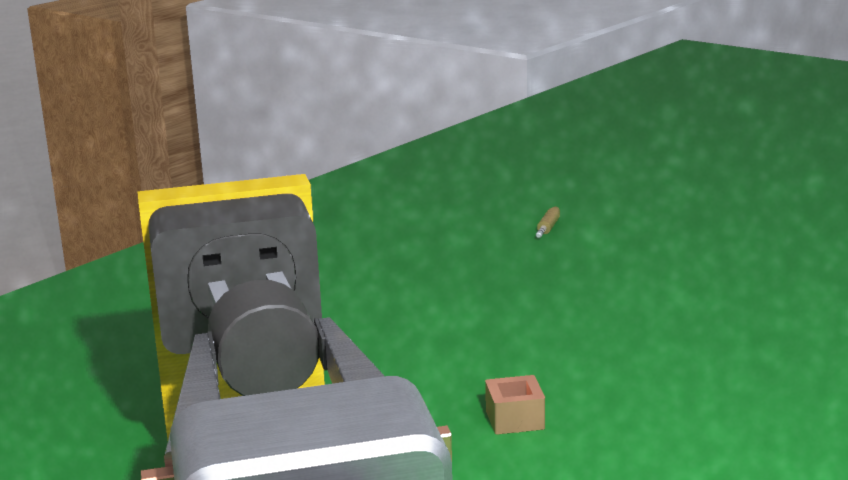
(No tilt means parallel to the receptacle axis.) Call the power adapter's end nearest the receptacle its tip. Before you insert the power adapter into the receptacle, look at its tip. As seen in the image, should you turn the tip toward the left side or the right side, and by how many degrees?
The right side, 4 degrees
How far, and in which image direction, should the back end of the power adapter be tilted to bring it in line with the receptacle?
4° to the left
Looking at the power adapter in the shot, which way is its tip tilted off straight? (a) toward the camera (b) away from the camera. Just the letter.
a
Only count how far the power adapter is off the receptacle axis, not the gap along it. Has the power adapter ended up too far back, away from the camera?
Yes
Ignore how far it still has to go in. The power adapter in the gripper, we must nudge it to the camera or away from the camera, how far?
To the camera, 2.6 mm.
